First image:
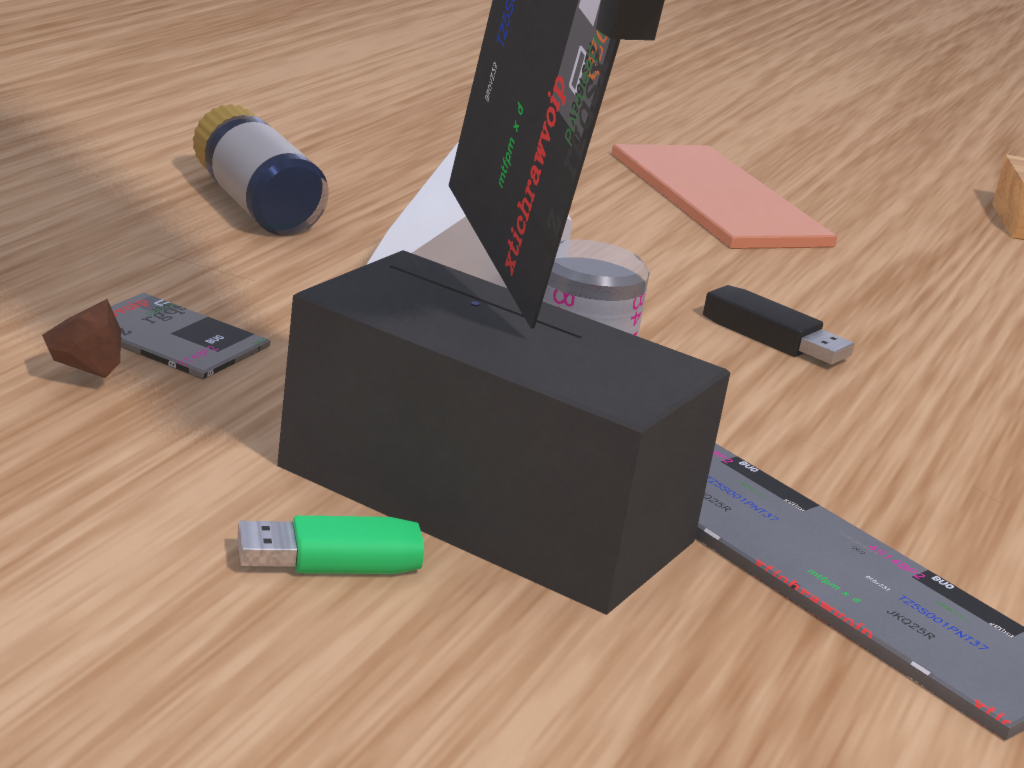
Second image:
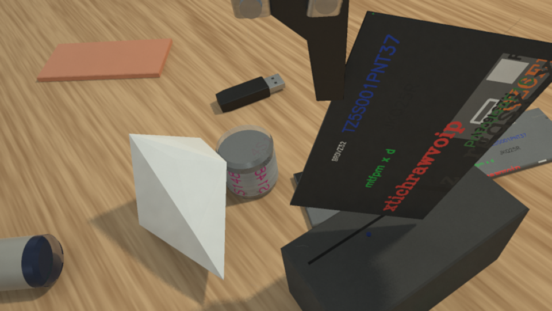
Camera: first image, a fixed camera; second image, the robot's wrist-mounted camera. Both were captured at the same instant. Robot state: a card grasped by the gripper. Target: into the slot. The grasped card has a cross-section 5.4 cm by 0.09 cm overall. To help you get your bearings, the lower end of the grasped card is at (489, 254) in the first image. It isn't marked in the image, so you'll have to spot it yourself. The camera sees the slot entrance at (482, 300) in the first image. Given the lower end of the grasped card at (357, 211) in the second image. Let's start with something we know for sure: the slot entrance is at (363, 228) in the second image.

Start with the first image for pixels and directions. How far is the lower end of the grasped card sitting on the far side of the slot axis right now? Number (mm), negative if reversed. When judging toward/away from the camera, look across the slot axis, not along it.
2.9
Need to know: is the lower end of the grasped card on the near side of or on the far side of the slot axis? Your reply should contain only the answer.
Far side
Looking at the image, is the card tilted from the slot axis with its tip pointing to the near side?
No
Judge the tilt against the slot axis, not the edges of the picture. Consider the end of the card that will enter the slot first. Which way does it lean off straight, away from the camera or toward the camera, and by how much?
Away from the camera, 15.6°
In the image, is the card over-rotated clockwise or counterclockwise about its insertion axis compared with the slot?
clockwise
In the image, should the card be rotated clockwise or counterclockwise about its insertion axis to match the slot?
counterclockwise
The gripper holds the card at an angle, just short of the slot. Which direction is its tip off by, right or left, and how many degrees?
Left, 5.4 degrees
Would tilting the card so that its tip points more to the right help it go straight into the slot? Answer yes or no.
yes
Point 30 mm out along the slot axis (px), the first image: (500, 181)
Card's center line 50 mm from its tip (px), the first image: (537, 74)
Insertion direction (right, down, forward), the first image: [-0.14, 0.90, 0.42]
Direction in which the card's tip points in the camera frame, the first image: [-0.22, 0.73, 0.64]
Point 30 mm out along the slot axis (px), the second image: (367, 185)
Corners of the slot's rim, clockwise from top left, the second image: (309, 261), (410, 195), (412, 197), (311, 263)
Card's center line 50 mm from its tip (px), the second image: (412, 129)
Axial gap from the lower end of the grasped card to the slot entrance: 10.7 mm
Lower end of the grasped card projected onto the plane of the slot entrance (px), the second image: (356, 225)
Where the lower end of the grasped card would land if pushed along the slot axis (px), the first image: (483, 296)
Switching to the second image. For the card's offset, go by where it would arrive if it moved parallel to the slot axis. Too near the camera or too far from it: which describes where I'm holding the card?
Too far from it.
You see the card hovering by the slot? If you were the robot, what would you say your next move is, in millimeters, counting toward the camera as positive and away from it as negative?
+0.8 mm
